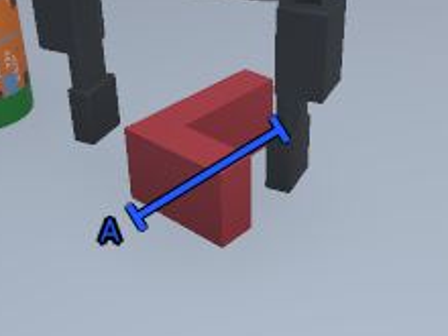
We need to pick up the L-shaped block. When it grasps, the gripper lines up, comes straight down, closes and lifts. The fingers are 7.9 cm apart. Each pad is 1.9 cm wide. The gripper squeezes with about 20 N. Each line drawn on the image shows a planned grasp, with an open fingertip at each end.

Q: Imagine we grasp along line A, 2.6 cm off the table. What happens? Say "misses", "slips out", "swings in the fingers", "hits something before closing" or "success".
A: success
